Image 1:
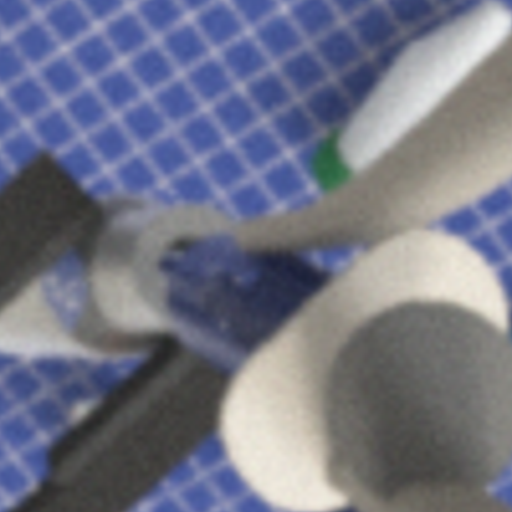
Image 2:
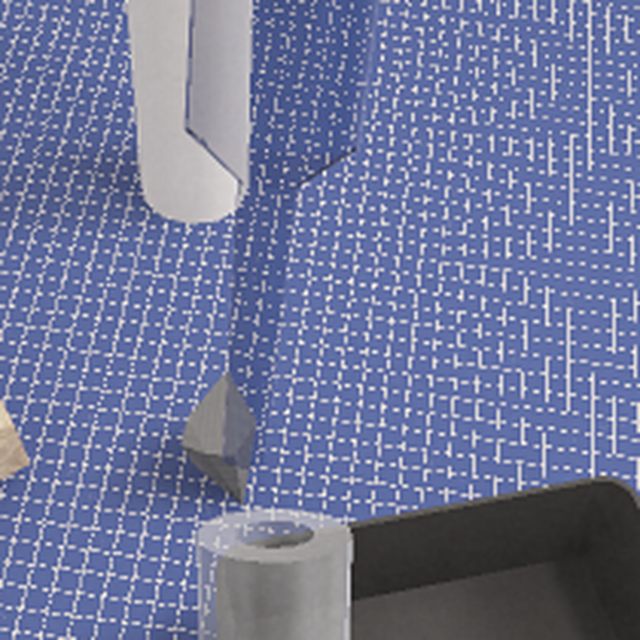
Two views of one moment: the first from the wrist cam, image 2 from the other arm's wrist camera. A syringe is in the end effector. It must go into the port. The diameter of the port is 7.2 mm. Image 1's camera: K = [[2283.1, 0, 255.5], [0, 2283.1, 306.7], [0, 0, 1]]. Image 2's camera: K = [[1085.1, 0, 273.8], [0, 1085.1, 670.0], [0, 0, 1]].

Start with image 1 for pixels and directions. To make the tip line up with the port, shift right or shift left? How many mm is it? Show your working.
Tip at (173, 267), port at (193, 266)
Gap along the axis ≈ 7.6 mm
Pushed straight in, it lands at (157, 269)
Its miss has a component of 36.1 px left
Scale that way ≈ 8.83 px/mm
Offset = 36.1 / 8.83 = 4.1 mm
So: 4.1 mm right
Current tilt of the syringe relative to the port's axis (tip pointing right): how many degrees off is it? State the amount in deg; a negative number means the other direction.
1
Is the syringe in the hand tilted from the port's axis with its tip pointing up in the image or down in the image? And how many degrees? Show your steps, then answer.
Tip at (173, 267)
50 mm back along its center line: (301, 336)
If it were straight, that would be at (310, 249)
The difference has a component of 86.6 px down in the image
At about 11.67 px/mm, that's 86.6 / 11.67 = 7.4 mm
Its back end leans asin(7.4 / 50) = 9° that way, so its tip points up in the image
So: 9° up
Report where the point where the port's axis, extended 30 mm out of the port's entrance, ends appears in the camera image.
(267, 257)
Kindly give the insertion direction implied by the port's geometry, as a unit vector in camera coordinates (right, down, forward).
[-0.27, 0.01, 0.96]
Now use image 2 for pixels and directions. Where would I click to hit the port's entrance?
(274, 533)
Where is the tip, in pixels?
(243, 460)
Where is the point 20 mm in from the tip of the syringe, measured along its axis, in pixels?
(266, 207)
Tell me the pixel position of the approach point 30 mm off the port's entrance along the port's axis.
(274, 165)
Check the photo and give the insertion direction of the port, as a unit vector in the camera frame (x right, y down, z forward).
[0.00, 0.89, 0.45]
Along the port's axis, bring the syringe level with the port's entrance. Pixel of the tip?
(244, 546)
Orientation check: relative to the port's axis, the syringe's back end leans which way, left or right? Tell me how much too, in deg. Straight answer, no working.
6° right
